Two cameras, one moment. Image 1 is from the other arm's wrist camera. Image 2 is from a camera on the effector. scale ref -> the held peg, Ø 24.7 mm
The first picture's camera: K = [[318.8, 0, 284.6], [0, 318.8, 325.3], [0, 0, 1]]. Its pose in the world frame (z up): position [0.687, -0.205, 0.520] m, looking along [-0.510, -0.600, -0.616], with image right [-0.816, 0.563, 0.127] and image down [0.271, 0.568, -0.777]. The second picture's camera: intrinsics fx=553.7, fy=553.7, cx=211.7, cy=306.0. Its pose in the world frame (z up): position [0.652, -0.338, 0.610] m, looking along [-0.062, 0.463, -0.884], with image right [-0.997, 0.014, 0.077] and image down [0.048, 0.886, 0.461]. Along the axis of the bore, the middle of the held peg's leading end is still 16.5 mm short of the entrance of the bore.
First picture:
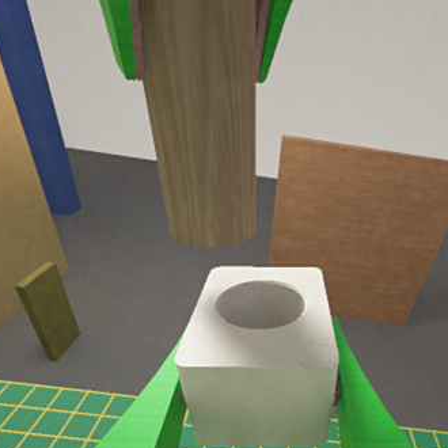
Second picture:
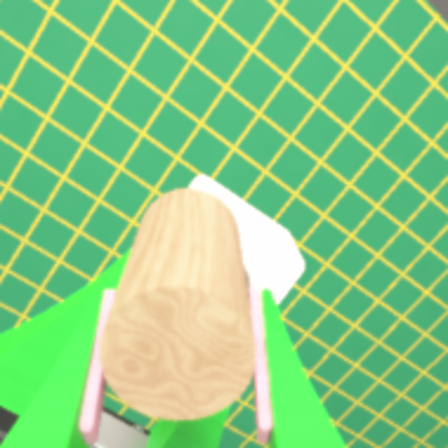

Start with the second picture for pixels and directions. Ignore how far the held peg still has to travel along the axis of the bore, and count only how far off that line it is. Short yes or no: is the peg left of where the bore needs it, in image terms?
Yes

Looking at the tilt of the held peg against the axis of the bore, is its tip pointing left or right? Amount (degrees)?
1 degree left

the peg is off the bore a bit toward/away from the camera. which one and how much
toward, 19.4 mm

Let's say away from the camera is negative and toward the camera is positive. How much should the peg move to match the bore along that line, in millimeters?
-19.4 mm

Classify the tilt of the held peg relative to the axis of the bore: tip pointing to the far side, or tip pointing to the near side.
Near side

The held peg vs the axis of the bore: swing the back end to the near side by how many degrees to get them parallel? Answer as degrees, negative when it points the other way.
5
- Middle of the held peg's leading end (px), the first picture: (213, 228)
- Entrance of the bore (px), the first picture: (261, 301)
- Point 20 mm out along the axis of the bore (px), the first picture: (258, 234)
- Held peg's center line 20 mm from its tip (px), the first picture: (207, 153)
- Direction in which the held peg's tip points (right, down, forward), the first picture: [-0.06, 0.76, 0.65]
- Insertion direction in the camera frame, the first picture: [0.00, 0.81, 0.59]
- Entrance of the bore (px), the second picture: (207, 291)
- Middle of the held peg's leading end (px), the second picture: (189, 238)
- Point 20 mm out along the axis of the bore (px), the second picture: (206, 318)
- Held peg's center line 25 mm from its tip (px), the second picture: (185, 280)
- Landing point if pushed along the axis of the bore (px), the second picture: (192, 222)
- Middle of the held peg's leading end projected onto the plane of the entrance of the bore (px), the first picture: (220, 278)

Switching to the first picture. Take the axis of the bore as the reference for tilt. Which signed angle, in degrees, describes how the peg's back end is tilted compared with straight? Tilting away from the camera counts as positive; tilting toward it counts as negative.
-5°
